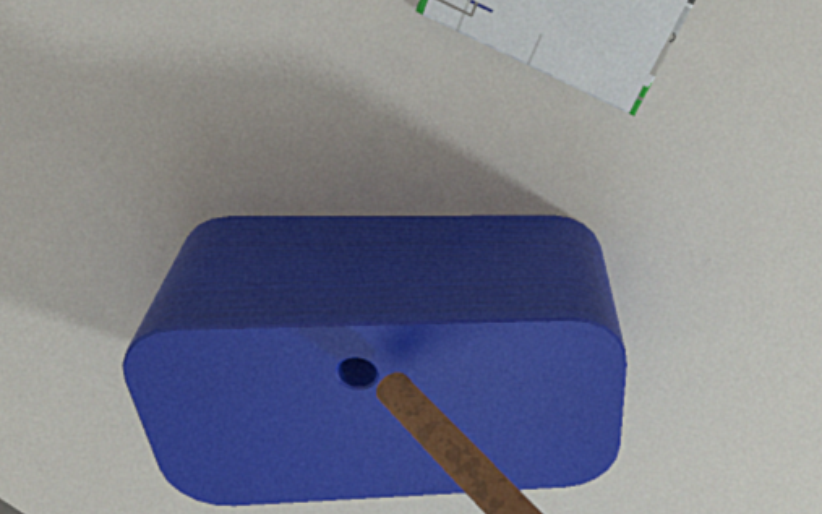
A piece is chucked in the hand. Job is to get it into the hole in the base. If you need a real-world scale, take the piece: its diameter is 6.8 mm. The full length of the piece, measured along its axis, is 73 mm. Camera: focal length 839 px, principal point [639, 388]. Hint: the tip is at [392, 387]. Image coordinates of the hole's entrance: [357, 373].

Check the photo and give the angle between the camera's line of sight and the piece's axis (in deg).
45°

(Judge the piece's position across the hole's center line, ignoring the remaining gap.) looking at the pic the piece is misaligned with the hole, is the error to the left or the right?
to the right

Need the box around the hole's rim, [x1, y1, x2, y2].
[337, 358, 376, 388]

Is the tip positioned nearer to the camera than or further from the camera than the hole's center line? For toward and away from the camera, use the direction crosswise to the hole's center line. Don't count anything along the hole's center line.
nearer

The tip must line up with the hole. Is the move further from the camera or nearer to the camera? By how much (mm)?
further, 3.1 mm

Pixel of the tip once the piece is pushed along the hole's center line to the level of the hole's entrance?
[394, 366]

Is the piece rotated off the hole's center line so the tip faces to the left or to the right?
left

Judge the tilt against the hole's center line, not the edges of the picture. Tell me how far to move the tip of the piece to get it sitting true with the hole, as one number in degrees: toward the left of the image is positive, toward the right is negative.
-32°

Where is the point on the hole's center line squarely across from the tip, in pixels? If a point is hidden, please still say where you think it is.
[353, 395]

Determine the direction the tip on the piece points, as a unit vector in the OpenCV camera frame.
[-0.66, -0.53, 0.54]

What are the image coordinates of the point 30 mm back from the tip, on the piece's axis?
[481, 480]

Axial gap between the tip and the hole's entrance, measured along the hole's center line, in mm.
6.5 mm
